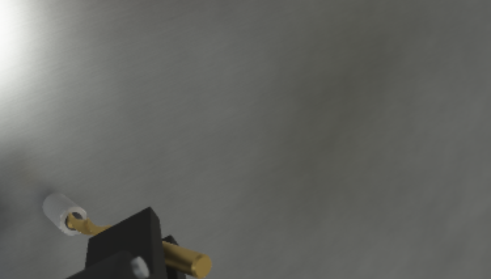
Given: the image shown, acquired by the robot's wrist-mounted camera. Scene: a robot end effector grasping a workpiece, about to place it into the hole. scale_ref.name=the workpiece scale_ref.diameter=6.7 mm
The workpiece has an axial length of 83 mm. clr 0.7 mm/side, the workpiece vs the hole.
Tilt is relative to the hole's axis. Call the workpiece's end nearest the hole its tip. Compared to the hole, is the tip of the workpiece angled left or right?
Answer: Left.
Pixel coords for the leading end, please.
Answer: (70, 220)
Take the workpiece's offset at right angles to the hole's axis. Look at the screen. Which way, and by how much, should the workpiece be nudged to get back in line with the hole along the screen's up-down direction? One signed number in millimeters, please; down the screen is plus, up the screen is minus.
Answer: +1 mm
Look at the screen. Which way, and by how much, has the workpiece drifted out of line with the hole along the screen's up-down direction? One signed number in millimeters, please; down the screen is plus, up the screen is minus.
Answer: -1 mm
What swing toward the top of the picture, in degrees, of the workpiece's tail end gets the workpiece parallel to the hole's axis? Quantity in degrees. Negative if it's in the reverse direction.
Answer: -8
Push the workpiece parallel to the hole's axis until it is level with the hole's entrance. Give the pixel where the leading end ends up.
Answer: (69, 219)
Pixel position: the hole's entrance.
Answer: (74, 221)
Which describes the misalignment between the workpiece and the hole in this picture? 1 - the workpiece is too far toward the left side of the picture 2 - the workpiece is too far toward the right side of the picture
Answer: 1
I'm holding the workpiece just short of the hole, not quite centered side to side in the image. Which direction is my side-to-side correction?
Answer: Rightward.
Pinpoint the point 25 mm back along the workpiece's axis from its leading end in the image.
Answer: (98, 230)
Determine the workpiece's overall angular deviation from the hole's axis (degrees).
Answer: 9
